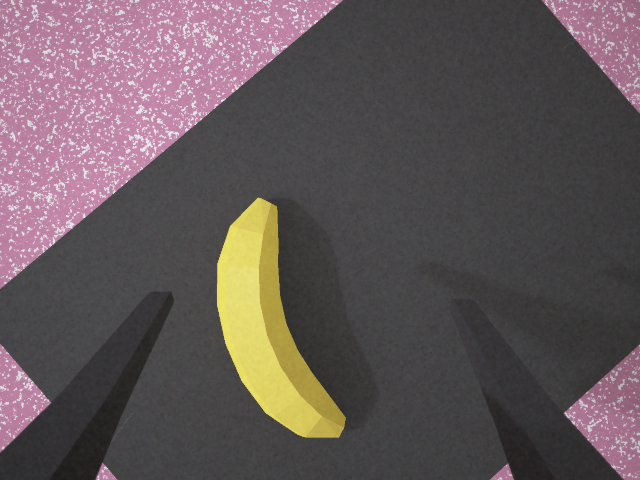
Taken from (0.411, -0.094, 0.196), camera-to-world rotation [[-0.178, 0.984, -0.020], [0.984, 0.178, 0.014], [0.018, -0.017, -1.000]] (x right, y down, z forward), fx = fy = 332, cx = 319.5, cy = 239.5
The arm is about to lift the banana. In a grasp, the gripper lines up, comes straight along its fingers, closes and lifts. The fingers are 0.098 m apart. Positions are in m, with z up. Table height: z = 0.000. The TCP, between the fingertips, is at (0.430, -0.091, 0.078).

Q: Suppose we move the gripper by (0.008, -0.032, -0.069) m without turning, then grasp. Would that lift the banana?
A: Yes

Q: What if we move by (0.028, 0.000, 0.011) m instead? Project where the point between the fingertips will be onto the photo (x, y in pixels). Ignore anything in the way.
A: (297, 390)

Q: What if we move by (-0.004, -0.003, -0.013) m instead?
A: (307, 283)

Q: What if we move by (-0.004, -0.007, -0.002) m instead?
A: (294, 284)

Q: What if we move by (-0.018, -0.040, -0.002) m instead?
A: (211, 230)

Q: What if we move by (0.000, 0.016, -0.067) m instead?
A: (342, 285)

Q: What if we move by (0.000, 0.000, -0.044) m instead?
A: (313, 284)

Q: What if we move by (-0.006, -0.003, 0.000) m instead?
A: (308, 282)
